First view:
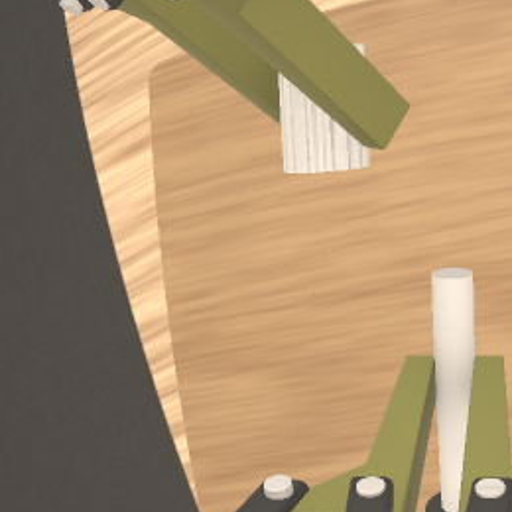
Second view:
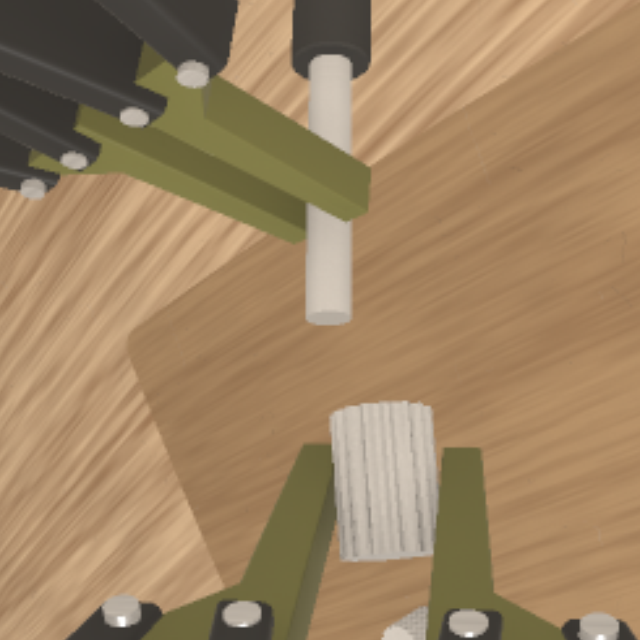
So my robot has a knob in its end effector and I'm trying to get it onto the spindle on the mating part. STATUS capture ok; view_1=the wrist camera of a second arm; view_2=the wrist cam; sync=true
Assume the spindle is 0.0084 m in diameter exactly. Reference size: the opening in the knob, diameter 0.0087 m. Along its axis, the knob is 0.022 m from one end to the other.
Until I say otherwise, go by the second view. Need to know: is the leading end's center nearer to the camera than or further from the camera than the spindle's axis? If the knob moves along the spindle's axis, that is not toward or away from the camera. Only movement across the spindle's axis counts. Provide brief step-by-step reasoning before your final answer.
The second view: leading end at (380, 412), spindle at (328, 318)
The first view: leading end at (326, 168), spindle at (452, 273)
Let g be the gap along the axis, d the offset away from the second view's camera, and s the offset to the right in the second view
s ≈ 8.5 mm
In the second view it looks 14.8 mm out along the axis: 0.95 g + 0.32 d - 0.01 s = 14.8
In the first view it looks -22.8 mm across the axis (right is positive): 0.77 d - 0.64 s = -22.8
Solving: g = 23.3 mm, d = -22.5 mm
Final answer: nearer
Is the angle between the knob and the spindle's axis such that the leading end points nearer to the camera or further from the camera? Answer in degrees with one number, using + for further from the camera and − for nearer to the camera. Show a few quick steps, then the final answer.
If it were straight, the knob would be seen about 77° from end-on
It's seen about 78° from end-on
Its back end leans 78 - 77 = 1° further from the camera, so its leading end points nearer to the camera
Final answer: -1
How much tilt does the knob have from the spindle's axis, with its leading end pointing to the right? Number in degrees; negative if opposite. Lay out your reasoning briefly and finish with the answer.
Leading end at (380, 412)
20 mm back along its center line: (391, 540)
If it were straight, that would be at (384, 540)
The difference has a component of 7.0 px to the right
At about 6.55 px/mm, that's 7.0 / 6.55 = 1.1 mm
Its back end leans asin(1.1 / 20) = 3° that way, so its leading end points to the left
Final answer: -3
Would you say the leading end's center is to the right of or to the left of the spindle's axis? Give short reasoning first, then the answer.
Leading end at (380, 412), spindle at (328, 318)
Gap along the axis ≈ 23.2 mm
Pushed straight on, it lands at (378, 273)
Its miss has a component of 49.6 px to the right
Scale that way ≈ 5.82 px/mm
Offset = 49.6 / 5.82 = 8.5 mm
Final answer: right
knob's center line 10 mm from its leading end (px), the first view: (323, 115)
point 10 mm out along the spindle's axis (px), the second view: (329, 371)
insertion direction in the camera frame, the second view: [-0.04, -0.98, 0.18]
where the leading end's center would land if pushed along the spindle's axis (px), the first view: (334, 288)
